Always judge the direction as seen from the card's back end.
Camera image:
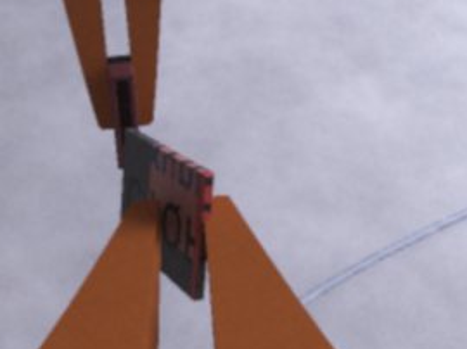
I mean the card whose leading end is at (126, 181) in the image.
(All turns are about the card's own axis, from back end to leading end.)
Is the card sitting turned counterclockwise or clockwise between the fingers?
clockwise

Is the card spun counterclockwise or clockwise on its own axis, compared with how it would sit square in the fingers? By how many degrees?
clockwise, 9.4°
